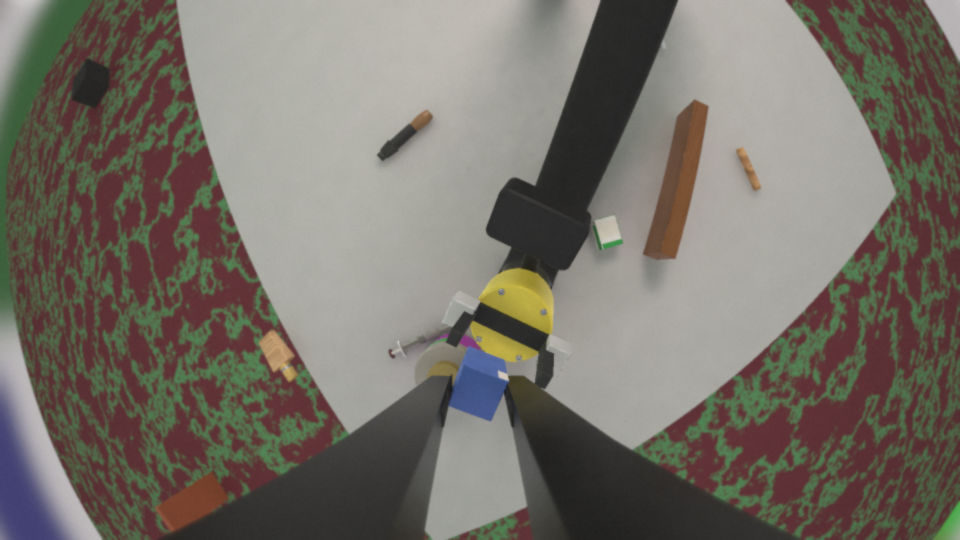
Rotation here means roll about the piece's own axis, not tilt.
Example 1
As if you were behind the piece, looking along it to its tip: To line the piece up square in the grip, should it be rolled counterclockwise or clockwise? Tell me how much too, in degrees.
22° counterclockwise
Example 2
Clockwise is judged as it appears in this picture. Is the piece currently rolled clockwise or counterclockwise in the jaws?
Clockwise
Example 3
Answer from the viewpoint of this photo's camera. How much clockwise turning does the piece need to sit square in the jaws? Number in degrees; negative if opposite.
-22
